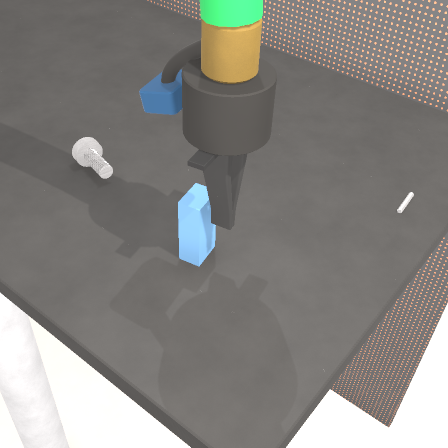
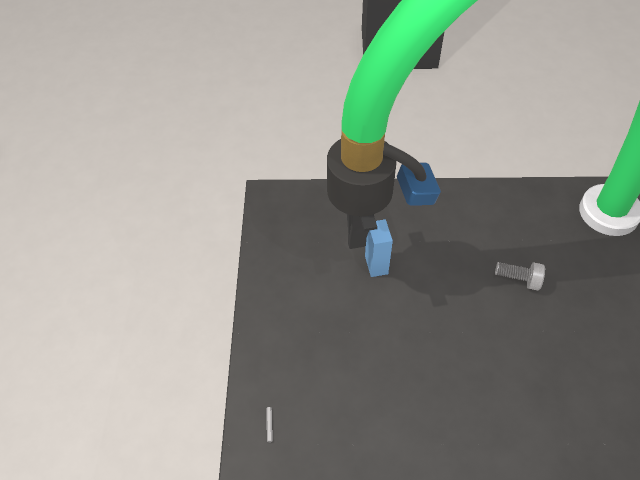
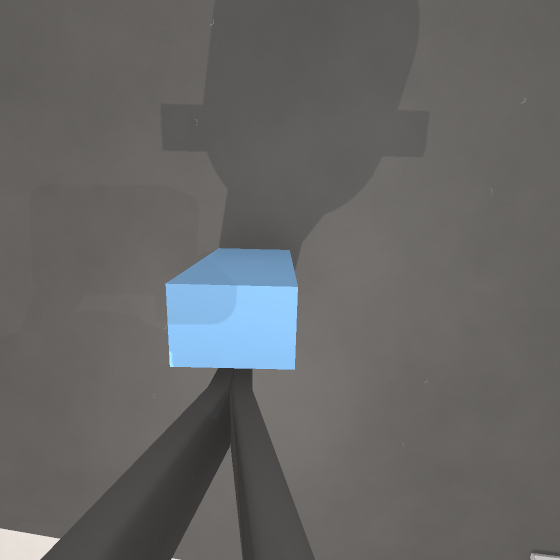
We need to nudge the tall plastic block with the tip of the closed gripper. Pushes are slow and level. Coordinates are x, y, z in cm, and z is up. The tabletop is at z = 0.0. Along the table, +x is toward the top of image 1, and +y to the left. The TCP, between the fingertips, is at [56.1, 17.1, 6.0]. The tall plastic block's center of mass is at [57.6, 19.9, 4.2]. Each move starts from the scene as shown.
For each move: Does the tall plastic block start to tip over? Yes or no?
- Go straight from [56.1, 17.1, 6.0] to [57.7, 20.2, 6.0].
Yes
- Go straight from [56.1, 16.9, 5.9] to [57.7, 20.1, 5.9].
Yes
